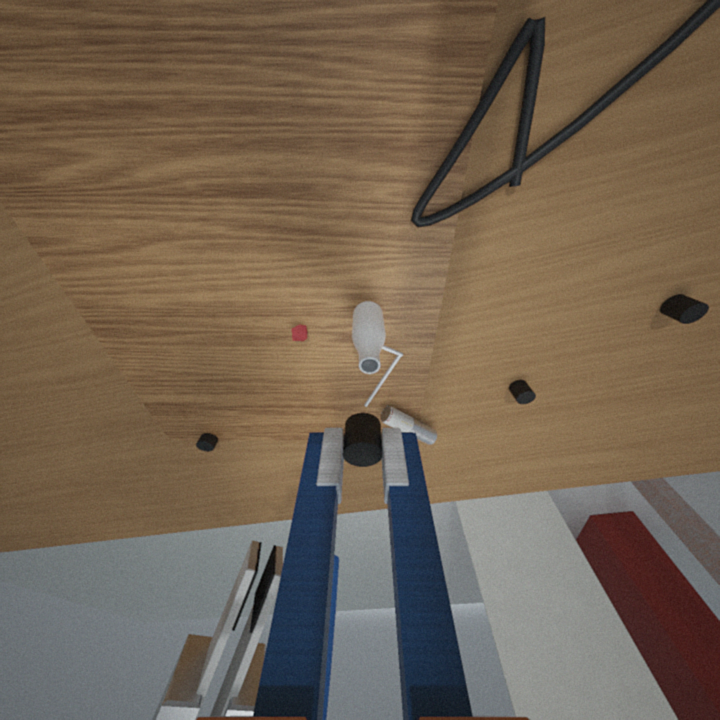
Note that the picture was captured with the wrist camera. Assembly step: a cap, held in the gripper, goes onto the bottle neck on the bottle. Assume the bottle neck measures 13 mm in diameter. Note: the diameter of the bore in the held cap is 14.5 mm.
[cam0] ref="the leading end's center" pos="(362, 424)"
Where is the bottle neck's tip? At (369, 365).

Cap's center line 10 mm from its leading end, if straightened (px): (362, 442)

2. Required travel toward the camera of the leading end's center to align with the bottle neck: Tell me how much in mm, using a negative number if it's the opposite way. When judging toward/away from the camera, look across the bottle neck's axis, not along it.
4

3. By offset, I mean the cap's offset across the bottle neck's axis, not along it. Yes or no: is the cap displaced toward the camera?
No
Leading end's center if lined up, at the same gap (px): (371, 419)
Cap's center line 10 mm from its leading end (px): (362, 442)
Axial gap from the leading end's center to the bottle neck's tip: 42 mm
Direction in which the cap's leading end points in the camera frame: [0.01, -0.56, 0.83]
